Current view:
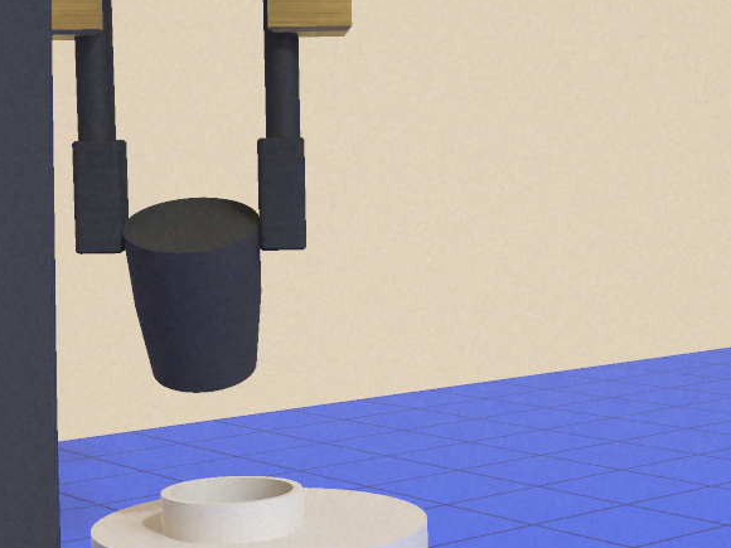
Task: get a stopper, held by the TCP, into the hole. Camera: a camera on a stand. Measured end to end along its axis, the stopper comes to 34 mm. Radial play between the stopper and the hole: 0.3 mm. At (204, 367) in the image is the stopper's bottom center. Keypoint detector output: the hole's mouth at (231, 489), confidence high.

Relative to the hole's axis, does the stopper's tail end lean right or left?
left

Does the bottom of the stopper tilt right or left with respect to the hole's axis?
right

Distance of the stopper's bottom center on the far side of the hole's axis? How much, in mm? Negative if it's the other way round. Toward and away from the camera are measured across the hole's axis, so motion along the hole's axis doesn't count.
-5

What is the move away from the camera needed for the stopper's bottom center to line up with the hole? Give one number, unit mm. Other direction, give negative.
5

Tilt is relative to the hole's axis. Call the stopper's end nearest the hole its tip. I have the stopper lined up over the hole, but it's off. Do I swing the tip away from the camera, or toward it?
Toward the camera.
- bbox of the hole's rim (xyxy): [169, 477, 293, 502]
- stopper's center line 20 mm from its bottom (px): (196, 285)
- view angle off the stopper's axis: 61.6°
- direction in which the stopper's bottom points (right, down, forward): [0.04, 0.90, 0.44]
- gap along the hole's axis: 29 mm
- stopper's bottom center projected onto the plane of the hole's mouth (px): (209, 495)
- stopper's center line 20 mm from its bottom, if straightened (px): (201, 276)
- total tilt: 21.5°
